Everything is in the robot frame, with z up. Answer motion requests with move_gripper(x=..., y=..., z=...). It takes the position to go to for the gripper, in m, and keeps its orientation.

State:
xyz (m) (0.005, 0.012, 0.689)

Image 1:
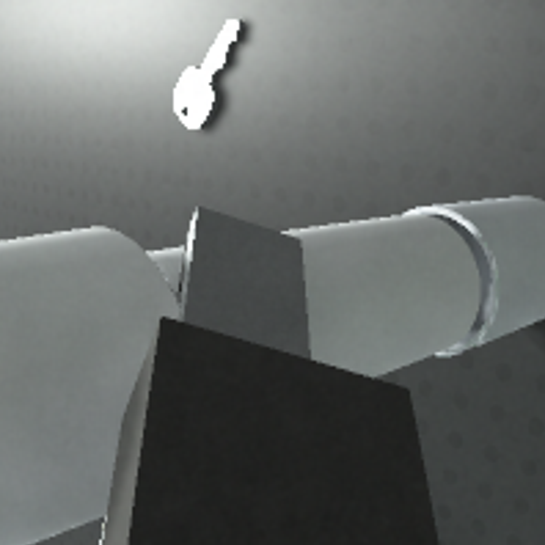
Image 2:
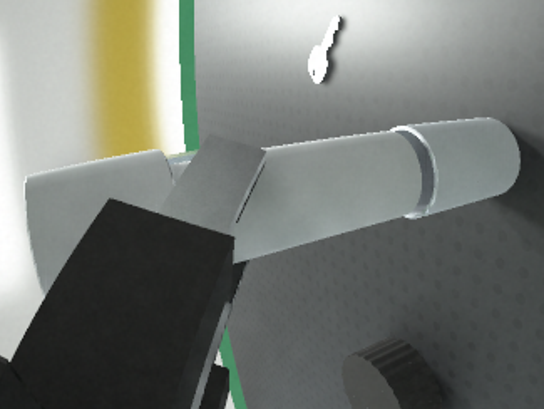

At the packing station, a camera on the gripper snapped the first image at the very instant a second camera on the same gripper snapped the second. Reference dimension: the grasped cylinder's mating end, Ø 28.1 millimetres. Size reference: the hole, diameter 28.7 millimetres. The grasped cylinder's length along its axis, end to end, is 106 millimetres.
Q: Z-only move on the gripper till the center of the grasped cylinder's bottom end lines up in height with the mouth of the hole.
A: move_gripper(x=0.005, y=0.012, z=0.683)
